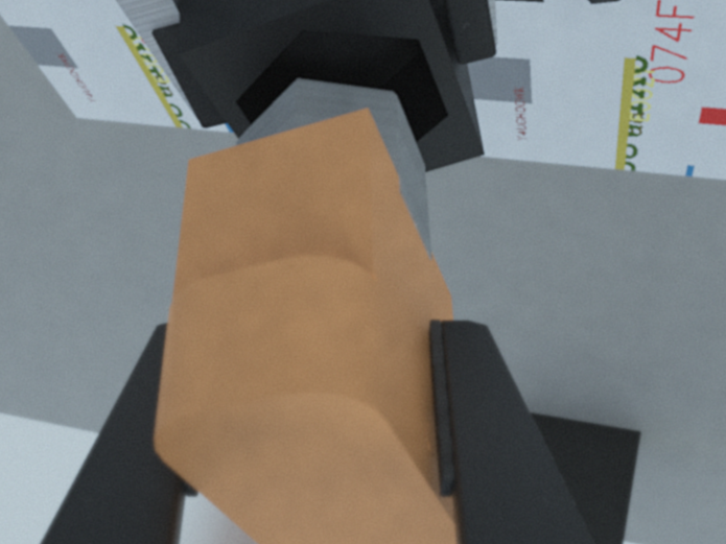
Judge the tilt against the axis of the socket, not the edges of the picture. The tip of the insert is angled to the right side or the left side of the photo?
It is angled to the right side.
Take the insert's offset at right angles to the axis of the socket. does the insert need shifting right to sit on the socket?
yes
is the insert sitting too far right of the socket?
no
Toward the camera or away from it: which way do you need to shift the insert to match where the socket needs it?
Toward
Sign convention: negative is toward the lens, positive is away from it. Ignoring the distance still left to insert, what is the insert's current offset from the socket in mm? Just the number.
1.1
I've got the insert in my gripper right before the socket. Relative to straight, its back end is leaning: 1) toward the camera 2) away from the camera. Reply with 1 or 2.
1
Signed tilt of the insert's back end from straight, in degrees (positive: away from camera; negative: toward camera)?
-5°
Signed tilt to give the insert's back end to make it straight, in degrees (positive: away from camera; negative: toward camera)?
+5°
